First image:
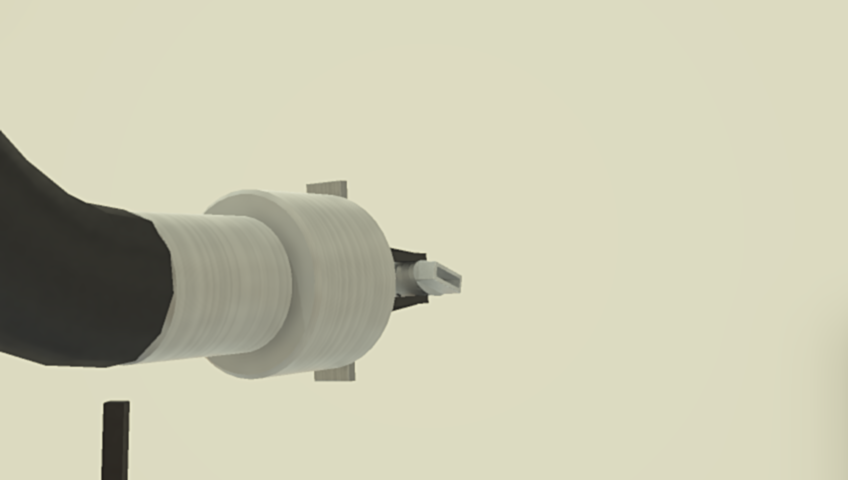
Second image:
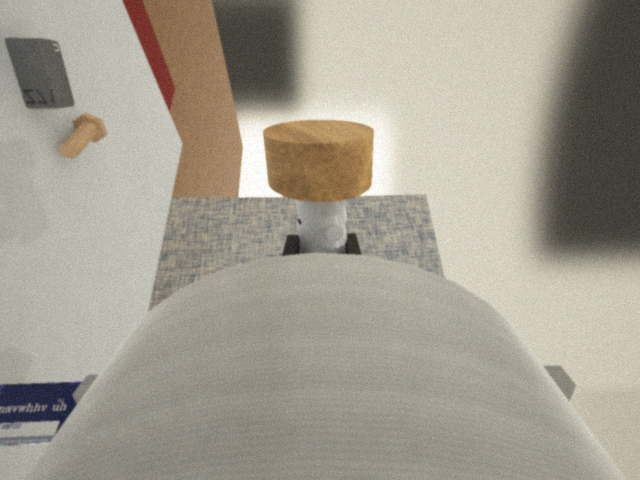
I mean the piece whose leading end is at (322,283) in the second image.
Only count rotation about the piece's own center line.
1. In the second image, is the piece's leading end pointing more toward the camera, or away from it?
away

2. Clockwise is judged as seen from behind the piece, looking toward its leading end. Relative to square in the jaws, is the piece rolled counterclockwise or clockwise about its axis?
counterclockwise

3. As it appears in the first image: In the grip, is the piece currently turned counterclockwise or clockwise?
clockwise

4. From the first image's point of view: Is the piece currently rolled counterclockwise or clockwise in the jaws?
clockwise
